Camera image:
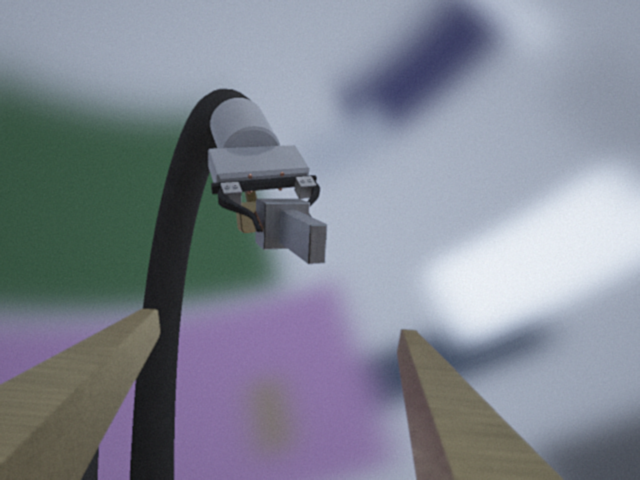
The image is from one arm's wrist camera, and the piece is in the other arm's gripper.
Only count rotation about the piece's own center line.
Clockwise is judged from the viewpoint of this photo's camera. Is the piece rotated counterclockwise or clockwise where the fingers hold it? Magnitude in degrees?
5.6° clockwise
